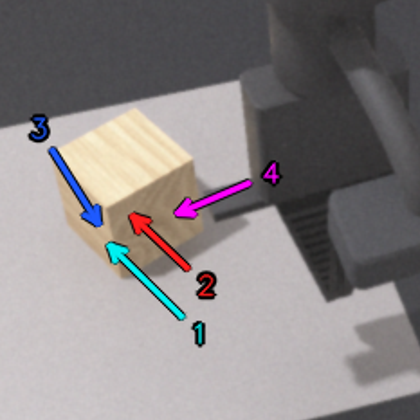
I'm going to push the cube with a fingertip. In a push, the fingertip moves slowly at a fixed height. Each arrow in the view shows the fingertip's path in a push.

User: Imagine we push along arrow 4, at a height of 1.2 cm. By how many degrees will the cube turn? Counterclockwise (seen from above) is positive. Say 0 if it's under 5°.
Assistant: -25
